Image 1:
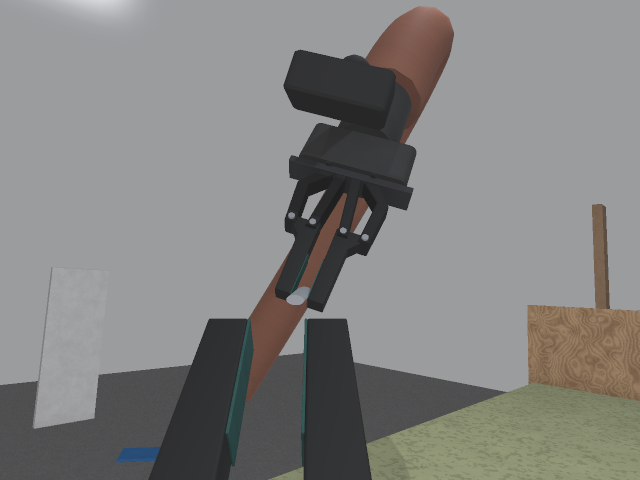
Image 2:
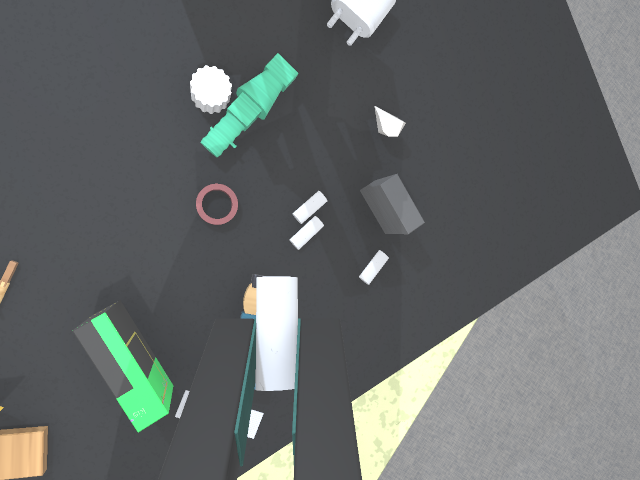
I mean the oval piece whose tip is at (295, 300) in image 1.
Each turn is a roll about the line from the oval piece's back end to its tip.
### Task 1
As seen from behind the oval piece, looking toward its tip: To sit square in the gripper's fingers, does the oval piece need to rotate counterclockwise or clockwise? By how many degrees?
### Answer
15° counterclockwise
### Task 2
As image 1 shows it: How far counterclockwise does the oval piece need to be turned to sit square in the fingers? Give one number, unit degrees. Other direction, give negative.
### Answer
-15
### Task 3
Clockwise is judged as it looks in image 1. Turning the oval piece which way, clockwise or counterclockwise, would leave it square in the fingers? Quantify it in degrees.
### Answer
15° clockwise
